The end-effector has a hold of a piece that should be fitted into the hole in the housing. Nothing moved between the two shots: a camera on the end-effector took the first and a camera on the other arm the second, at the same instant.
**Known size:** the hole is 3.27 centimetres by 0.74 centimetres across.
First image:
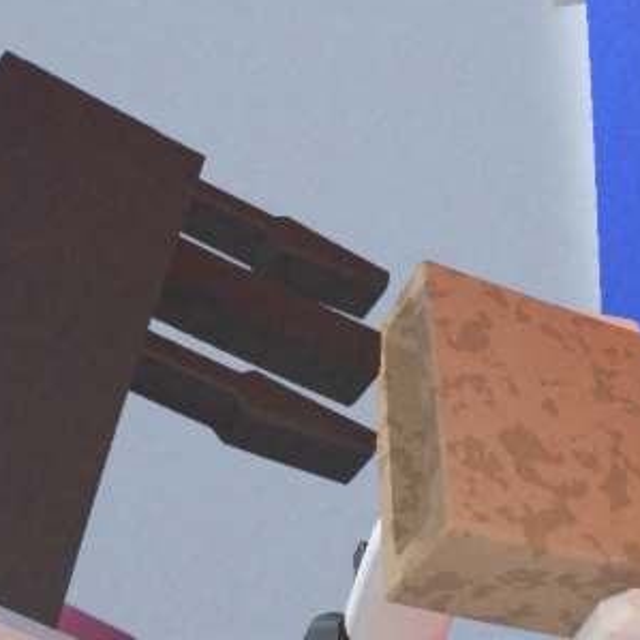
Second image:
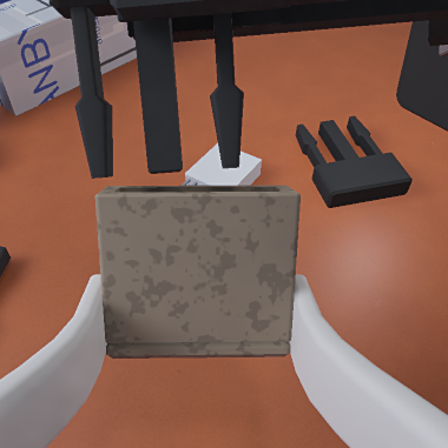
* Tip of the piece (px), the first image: (369, 371)
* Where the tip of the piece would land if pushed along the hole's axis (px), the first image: (397, 380)

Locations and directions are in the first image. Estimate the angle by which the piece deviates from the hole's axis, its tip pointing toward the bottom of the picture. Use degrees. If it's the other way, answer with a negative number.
6
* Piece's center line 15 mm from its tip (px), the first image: (243, 313)

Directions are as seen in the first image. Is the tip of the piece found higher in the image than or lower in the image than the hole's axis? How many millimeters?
3.4 mm higher

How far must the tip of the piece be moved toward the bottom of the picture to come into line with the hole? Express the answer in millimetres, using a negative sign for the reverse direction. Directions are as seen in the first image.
3.4

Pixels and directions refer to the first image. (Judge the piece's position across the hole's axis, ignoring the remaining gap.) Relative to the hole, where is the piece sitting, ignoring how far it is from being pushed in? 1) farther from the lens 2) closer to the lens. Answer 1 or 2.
1

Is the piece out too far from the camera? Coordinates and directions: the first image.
Yes
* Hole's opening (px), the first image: (404, 416)

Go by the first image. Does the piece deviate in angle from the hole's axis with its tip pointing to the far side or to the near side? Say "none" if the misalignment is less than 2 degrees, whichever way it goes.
none

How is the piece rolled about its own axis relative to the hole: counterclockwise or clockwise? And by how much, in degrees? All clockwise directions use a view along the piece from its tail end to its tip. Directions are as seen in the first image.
2 degrees clockwise

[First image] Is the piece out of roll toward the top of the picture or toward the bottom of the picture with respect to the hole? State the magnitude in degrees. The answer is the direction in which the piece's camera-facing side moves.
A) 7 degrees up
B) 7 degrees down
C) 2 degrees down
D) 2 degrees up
C
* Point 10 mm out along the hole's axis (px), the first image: (314, 388)
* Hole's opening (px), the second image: (197, 189)
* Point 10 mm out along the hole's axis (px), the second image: (197, 137)
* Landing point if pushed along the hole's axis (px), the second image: (166, 190)
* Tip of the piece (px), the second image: (166, 172)
